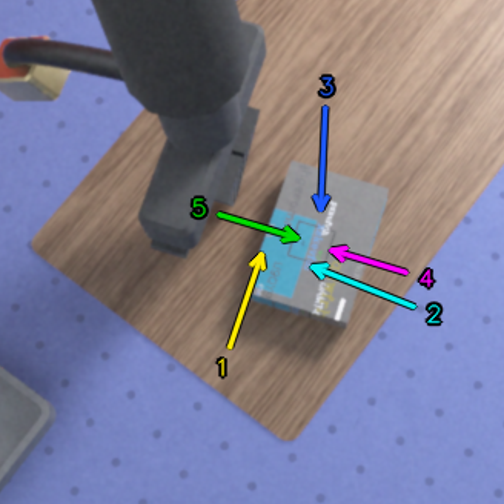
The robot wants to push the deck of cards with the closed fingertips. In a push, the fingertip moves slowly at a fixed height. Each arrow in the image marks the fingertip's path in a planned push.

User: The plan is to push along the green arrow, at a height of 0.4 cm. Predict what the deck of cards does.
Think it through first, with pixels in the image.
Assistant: The push goes from [219, 214] to [296, 237].
In the image, it goes mostly right.
The center of mass is at [318, 244].
The push's line passes through the center of mass.
Pushing right, through the center of mass, slides it with almost no turn.
Answer: It slides along with almost no turn.
